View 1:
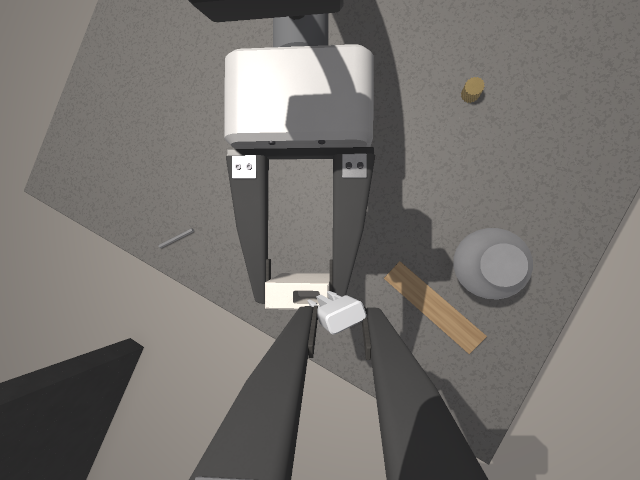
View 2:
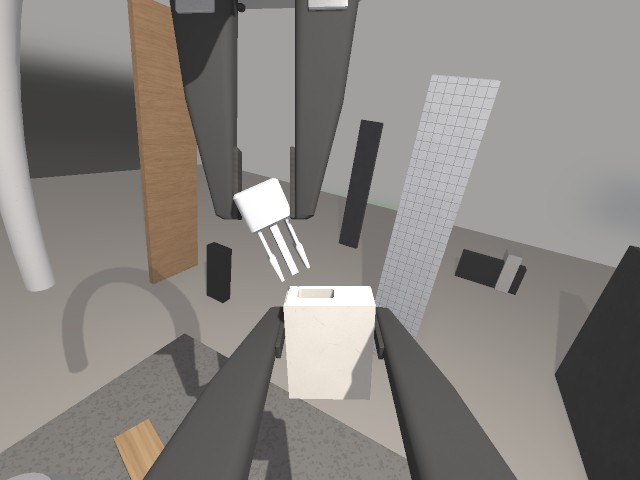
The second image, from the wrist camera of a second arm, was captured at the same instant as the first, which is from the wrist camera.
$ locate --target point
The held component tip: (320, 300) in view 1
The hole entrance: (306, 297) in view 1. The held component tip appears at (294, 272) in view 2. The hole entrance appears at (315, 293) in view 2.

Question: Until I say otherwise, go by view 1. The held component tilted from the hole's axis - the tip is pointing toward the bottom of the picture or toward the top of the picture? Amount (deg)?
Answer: 0 degrees
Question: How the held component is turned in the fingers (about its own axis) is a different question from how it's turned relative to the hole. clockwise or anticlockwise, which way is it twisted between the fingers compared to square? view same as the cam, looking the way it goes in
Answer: anticlockwise
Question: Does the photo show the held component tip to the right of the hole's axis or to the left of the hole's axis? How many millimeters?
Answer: right, 10.5 mm
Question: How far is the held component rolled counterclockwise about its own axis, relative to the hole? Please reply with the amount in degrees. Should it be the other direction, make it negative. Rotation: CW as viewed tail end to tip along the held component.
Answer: 21
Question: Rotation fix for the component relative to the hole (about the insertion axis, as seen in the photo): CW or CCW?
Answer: CW
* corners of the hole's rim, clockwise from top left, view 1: (292, 290), (319, 290), (319, 304), (292, 303)
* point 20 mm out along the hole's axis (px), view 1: (302, 303)
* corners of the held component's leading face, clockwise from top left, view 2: (278, 276), (306, 262), (310, 267), (281, 282)
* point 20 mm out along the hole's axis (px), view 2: (315, 257)
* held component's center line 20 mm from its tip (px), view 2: (277, 236)
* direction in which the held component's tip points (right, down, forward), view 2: [0.37, 0.87, 0.32]
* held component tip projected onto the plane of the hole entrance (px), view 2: (295, 293)
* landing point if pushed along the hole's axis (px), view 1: (321, 297)
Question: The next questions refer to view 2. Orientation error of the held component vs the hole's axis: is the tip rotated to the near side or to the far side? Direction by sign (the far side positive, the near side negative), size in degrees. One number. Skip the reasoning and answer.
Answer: -1
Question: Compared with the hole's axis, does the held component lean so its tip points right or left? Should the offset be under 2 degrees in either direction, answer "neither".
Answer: right
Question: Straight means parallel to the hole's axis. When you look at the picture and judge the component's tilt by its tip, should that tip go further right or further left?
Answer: The tip should go further left.
